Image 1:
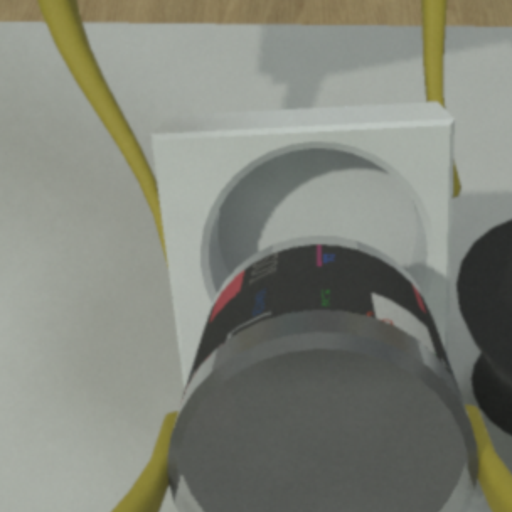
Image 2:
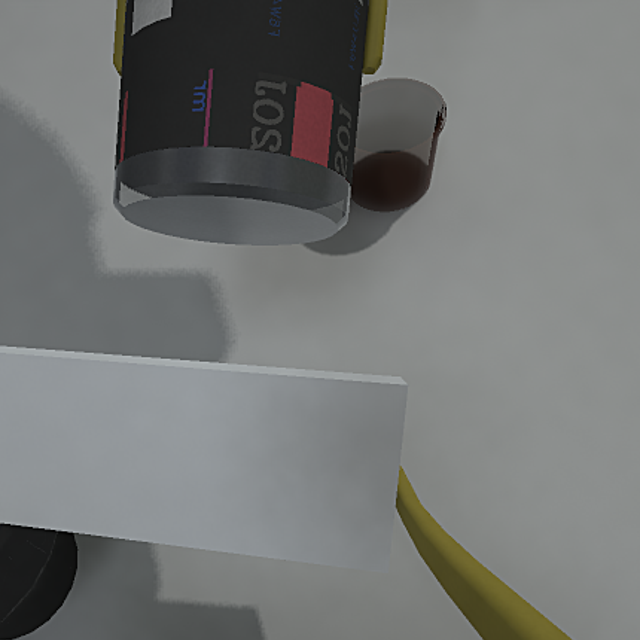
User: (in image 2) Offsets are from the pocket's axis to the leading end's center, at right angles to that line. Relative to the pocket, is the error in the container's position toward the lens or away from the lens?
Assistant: Away from the lens
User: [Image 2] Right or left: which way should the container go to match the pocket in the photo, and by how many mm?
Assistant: Left, 2.1 mm
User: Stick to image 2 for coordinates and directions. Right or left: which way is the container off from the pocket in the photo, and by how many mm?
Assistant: Right, 2.1 mm
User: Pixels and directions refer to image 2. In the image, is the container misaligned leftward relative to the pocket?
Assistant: No
